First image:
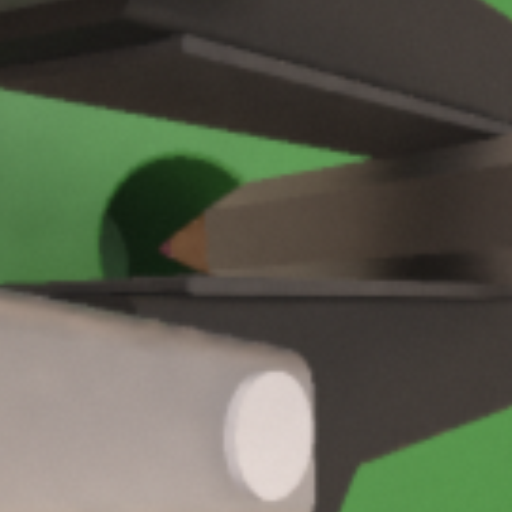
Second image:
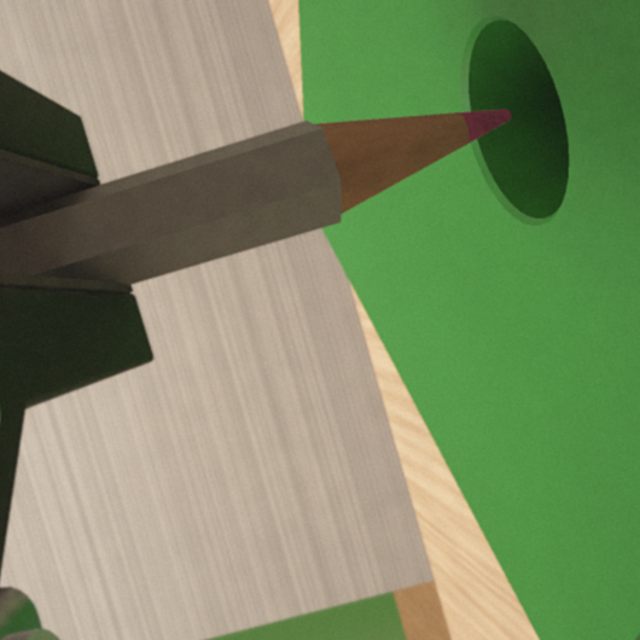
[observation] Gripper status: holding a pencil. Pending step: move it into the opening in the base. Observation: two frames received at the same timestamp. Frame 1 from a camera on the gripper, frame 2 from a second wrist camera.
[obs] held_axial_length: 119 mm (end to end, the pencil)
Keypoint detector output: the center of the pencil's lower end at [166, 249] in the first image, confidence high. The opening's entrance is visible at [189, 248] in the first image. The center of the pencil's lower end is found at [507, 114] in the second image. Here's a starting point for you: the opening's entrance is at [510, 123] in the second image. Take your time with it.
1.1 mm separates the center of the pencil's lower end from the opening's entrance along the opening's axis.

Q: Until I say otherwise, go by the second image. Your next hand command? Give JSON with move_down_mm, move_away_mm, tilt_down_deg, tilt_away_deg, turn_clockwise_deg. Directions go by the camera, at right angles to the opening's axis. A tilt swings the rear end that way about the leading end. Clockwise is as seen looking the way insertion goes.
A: {"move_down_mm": 0.7, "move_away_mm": 2.6, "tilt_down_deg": 0, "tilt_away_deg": 0, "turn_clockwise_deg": 0}
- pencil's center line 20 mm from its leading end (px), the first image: [296, 234]
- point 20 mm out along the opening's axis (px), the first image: [320, 233]
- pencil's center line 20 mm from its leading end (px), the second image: [243, 195]
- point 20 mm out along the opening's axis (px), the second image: [254, 202]
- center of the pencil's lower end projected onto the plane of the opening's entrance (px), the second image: [522, 110]
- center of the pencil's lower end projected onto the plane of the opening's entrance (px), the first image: [160, 249]
